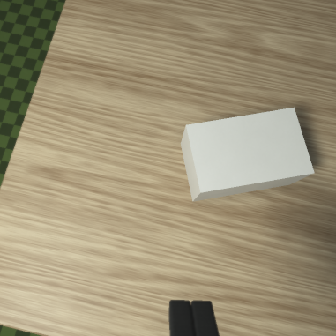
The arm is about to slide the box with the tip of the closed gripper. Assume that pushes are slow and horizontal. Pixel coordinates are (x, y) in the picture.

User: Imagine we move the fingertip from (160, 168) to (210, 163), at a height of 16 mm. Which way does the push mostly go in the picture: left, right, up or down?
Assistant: right

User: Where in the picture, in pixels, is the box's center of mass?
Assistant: (240, 156)

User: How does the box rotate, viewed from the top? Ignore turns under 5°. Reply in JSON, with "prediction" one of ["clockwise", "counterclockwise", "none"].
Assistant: {"prediction": "none"}
